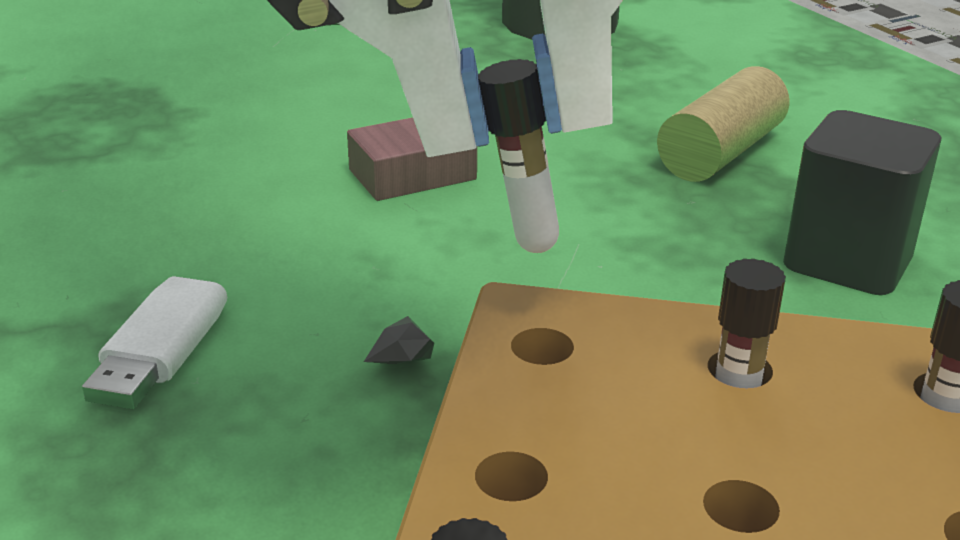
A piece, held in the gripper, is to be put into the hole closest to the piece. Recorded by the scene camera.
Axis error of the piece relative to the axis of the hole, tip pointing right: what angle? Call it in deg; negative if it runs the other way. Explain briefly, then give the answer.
Tip at (540, 249)
30 mm back along its center line: (512, 97)
If it were straight, that would be at (546, 96)
The difference has a component of 34.4 px left
At about 5.96 px/mm, that's 34.4 / 5.96 = 5.8 mm
Its top leans asin(5.8 / 30) = 11° that way, so its tip points right
So: 11
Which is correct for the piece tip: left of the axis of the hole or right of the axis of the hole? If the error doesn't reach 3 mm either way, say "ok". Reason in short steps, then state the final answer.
Tip at (540, 249), hole at (542, 345)
Gap along the axis ≈ 14.3 mm
Pushed straight in, it lands at (537, 314)
Its miss has a component of 6.2 px left
Scale that way ≈ 5.43 px/mm
Offset = 6.2 / 5.43 = 1.1 mm
So: ok
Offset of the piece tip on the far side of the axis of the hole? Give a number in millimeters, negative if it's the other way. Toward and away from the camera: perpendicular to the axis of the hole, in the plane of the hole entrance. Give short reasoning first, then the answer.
Tip at (540, 249), hole at (542, 345)
Gap along the axis ≈ 14.3 mm
Pushed straight in, it lands at (537, 314)
Its miss has a component of 30.9 px away from the camera
Scale that way ≈ 3.1 px/mm
Offset = 30.9 / 3.1 = 10.0 mm
So: 10.0
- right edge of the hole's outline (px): (573, 347)
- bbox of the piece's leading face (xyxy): [530, 244, 550, 254]
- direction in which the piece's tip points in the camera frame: [0.18, 0.84, 0.52]
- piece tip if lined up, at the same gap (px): (545, 279)
